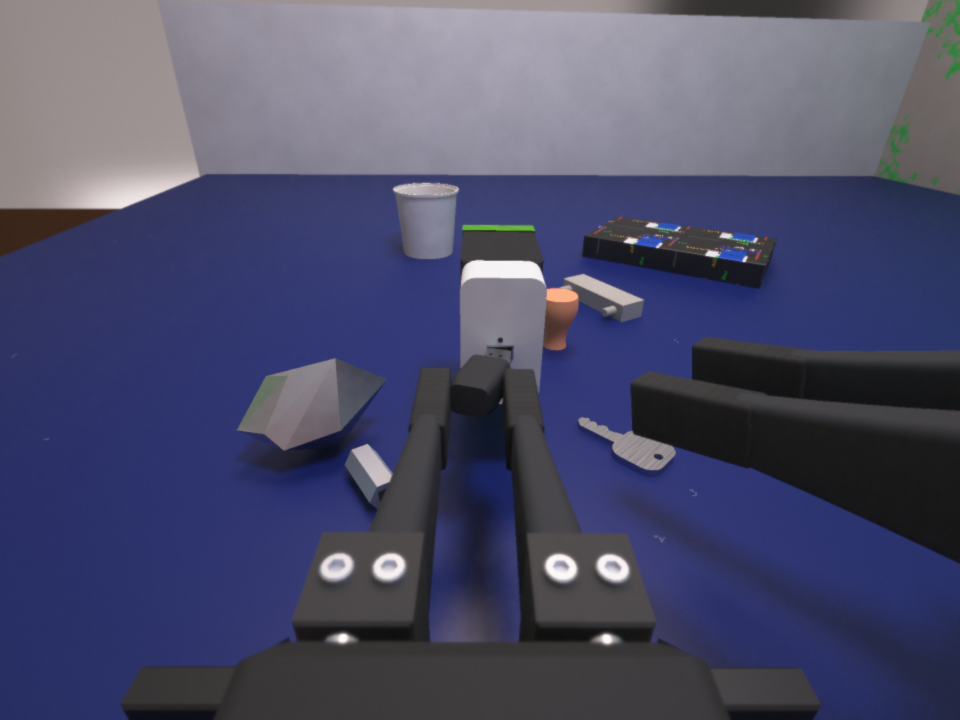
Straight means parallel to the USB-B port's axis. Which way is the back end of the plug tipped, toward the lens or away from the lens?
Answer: Toward the lens
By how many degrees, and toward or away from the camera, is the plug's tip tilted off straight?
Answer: 6 degrees, away from the camera.
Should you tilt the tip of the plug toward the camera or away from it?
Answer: toward
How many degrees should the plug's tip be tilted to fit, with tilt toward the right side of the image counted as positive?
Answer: -18°
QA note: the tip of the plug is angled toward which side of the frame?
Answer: Right
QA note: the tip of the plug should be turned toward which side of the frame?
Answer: Left
